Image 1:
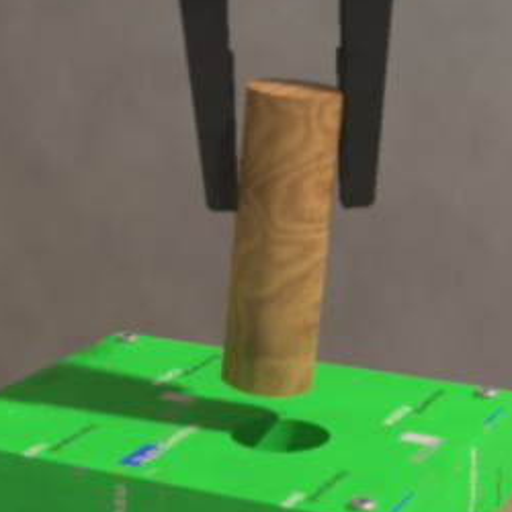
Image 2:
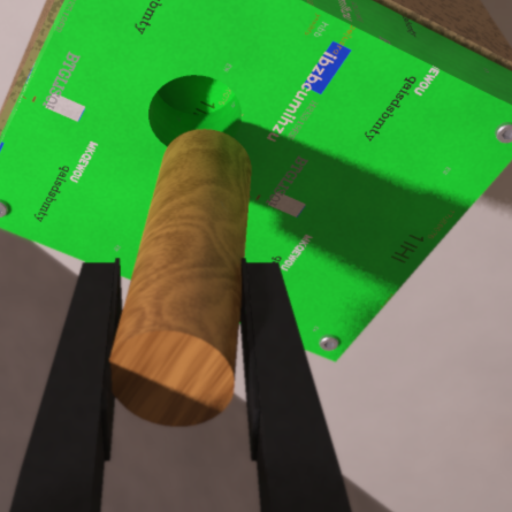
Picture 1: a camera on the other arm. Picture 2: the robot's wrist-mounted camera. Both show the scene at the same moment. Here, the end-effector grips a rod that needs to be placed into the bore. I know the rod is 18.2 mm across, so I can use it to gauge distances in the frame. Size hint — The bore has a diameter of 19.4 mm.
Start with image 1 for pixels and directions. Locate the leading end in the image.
(266, 379)
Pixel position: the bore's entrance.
(280, 434)
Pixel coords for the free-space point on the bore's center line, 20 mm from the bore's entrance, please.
(281, 334)
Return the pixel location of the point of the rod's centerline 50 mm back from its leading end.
(290, 132)
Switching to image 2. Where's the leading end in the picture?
(206, 168)
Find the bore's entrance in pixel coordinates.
(194, 116)
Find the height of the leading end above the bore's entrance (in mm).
8.9 mm
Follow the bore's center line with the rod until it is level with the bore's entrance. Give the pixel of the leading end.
(206, 144)
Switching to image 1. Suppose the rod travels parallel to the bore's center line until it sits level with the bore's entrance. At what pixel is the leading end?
(266, 422)
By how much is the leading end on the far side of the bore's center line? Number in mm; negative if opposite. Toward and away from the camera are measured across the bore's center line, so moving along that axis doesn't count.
6.9
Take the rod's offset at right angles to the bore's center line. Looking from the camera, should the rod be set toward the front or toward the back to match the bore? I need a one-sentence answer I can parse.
It should be set toward the front.
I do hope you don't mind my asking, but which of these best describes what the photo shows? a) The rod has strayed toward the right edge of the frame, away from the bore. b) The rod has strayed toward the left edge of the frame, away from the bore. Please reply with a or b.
b
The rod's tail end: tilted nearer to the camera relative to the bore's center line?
Yes
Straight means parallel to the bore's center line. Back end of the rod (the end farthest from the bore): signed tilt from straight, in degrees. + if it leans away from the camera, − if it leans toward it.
-4°
